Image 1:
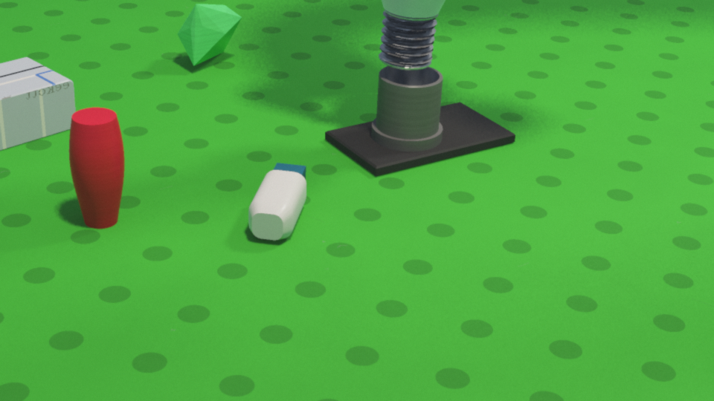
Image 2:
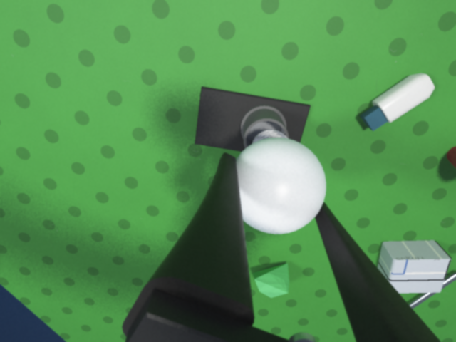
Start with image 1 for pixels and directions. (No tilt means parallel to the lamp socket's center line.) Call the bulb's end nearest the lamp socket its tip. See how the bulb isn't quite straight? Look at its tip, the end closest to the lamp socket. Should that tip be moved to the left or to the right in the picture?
Right

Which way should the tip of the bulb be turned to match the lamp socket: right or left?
Right

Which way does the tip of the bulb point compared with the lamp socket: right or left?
Left

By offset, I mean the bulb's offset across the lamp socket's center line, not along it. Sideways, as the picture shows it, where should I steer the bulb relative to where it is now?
Further right

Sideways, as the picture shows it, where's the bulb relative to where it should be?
Too far left
